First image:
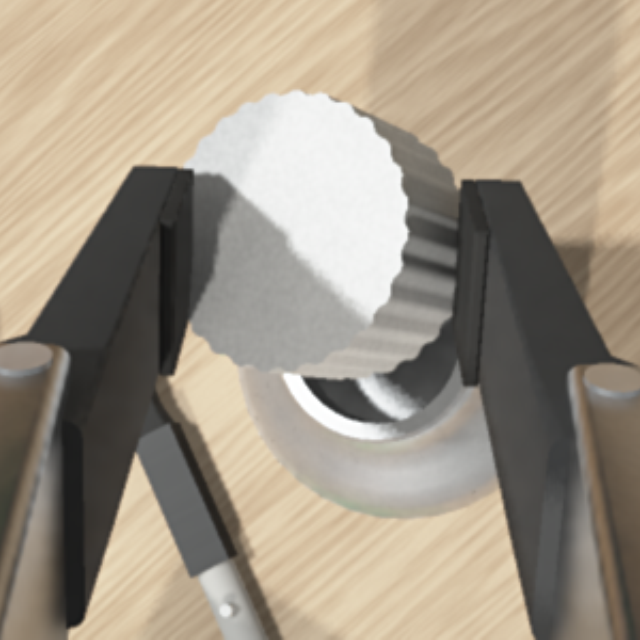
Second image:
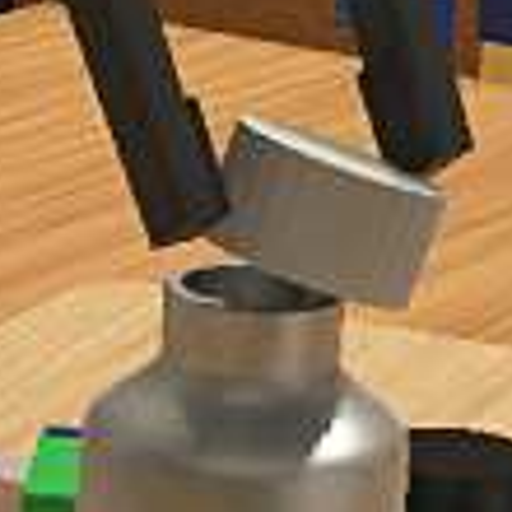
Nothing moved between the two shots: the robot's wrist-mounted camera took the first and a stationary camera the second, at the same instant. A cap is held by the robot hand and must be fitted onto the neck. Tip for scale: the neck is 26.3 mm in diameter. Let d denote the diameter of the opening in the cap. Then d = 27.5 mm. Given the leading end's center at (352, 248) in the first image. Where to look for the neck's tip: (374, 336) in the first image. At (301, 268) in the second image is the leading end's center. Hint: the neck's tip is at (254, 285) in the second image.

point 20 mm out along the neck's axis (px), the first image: (346, 327)
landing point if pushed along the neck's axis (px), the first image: (359, 252)
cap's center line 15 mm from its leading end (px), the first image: (290, 231)
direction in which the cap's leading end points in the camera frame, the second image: [-0.35, 0.91, 0.23]
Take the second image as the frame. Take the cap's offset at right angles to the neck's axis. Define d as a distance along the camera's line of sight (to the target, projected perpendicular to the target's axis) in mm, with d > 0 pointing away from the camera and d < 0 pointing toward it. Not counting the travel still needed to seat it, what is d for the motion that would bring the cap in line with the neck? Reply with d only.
8.5
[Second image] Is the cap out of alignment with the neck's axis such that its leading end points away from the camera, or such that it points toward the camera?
toward
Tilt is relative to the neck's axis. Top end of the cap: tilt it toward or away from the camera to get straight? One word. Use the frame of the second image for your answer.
toward
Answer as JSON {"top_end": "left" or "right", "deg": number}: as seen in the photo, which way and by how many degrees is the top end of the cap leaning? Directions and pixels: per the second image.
{"top_end": "right", "deg": 17}
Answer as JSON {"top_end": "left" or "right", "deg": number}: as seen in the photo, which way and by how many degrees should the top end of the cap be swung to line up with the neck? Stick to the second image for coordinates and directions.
{"top_end": "left", "deg": 17}
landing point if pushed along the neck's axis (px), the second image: (299, 303)
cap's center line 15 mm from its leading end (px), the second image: (338, 170)
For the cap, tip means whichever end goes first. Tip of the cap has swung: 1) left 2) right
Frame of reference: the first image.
2
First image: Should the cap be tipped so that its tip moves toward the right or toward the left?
Its tip should move toward the left.
